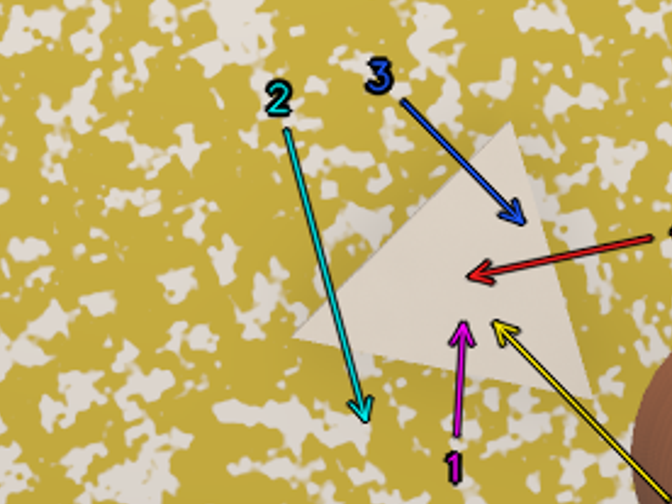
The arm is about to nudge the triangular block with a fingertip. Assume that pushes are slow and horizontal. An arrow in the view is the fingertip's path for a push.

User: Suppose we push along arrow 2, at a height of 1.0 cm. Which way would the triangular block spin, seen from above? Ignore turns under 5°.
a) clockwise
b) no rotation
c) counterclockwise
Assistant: c
